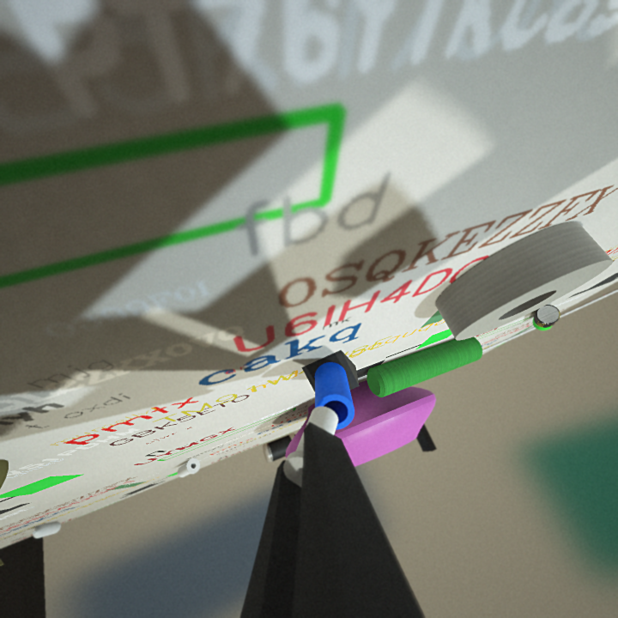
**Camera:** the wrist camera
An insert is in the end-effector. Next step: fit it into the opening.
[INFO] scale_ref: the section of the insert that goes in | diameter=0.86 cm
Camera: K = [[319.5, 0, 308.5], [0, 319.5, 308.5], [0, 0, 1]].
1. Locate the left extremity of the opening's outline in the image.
(321, 413)
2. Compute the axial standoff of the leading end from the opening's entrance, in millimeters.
5.1 mm
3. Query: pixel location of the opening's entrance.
(334, 412)
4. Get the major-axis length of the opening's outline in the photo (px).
27 px
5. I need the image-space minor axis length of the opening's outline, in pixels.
24 px
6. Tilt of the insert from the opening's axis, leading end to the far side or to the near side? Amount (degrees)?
near side, 10 deg
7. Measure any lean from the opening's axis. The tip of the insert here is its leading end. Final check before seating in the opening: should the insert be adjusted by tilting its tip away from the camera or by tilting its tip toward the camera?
It should be adjusted by tilting its tip 10° away from the camera.
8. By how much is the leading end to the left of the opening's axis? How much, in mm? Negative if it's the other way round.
3.5
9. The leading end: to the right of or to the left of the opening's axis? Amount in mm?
left, 3.5 mm
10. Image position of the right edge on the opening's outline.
(348, 411)
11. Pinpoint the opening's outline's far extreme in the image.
(335, 424)
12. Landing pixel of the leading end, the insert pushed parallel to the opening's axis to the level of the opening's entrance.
(324, 408)
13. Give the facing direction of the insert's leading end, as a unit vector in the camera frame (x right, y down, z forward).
[0.29, -0.41, 0.87]
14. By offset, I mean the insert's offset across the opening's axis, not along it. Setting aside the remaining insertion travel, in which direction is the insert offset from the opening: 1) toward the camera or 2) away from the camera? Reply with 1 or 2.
1
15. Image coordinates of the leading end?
(324, 417)
